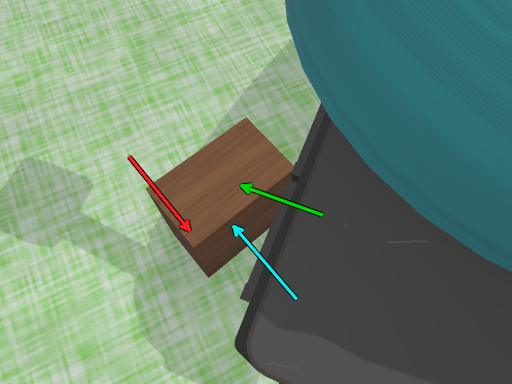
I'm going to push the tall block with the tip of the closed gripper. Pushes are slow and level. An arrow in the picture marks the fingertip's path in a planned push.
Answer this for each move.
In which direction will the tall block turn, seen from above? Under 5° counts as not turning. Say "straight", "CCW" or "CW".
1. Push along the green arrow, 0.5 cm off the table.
CCW
